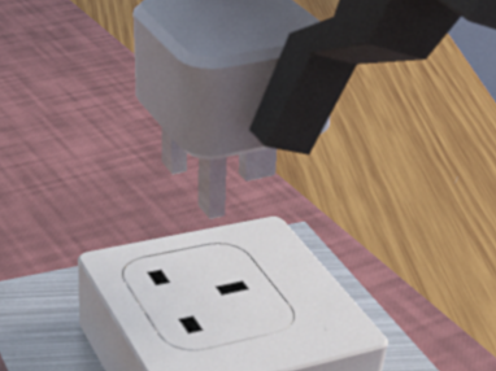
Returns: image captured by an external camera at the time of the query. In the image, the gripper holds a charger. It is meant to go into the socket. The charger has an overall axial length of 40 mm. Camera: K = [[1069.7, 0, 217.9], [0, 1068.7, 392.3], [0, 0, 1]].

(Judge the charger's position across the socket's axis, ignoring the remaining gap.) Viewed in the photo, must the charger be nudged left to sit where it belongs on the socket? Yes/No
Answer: Yes

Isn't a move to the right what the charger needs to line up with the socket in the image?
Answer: No

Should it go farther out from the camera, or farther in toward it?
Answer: Farther out from the camera, 6.2 mm.

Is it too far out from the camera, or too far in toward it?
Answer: Too far in toward the camera, 6.2 mm.

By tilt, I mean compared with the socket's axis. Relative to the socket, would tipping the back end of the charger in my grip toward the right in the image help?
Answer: Yes
